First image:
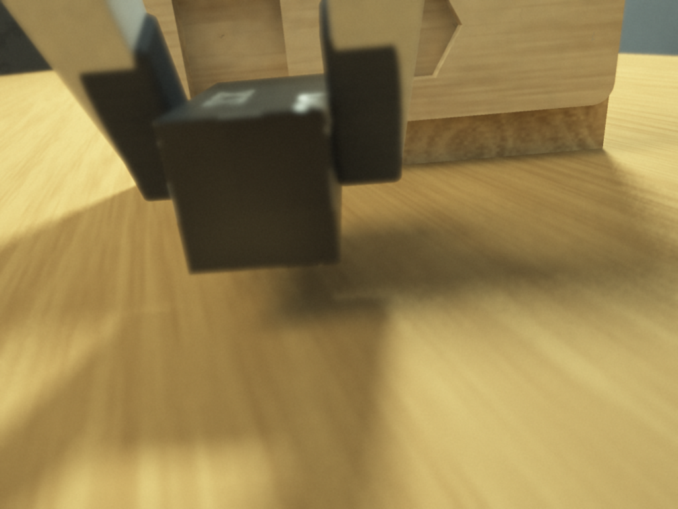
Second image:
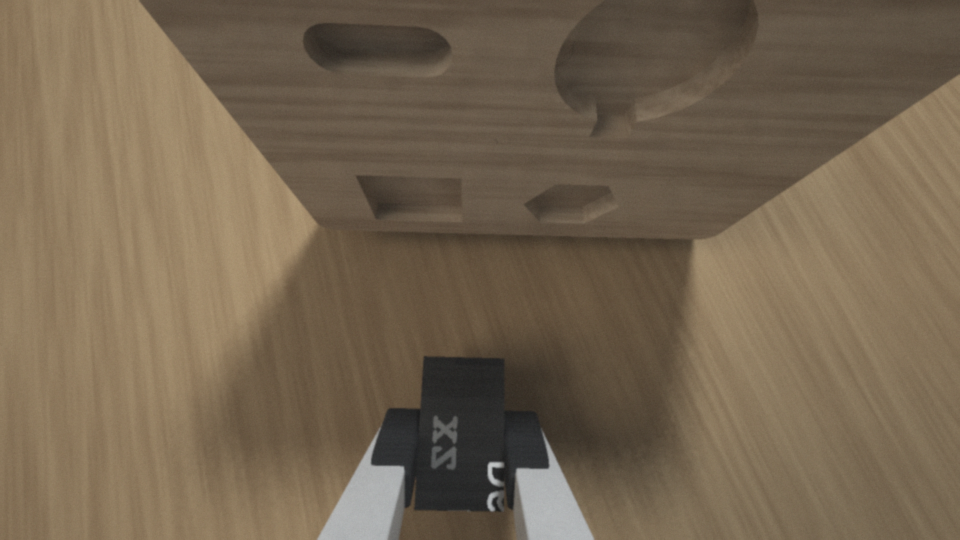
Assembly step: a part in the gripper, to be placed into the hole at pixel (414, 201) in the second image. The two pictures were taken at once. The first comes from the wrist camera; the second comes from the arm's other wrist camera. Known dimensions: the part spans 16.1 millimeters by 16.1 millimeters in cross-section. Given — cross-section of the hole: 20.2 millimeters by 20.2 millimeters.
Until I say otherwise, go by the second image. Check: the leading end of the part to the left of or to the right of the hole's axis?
Right
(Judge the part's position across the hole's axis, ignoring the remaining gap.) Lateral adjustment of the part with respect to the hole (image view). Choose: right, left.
Left
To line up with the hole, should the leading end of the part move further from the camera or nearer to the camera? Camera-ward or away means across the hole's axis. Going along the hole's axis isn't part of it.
Nearer
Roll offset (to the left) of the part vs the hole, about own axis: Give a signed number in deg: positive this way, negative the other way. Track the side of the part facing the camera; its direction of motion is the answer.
0
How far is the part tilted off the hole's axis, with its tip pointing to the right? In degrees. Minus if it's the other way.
+1
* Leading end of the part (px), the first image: (282, 135)
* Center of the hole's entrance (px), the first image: (232, 46)
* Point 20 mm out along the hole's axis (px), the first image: (209, 53)
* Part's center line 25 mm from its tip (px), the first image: (255, 190)
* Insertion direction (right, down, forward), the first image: [0.00, -0.41, 0.91]
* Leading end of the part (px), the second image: (464, 360)
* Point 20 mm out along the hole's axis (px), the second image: (408, 291)
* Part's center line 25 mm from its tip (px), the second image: (459, 488)
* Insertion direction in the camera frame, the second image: [0.01, -0.95, 0.31]
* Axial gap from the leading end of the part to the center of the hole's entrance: 0.0321 m
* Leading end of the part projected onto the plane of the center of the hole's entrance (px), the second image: (467, 224)
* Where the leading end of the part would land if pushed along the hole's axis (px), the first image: (298, 101)
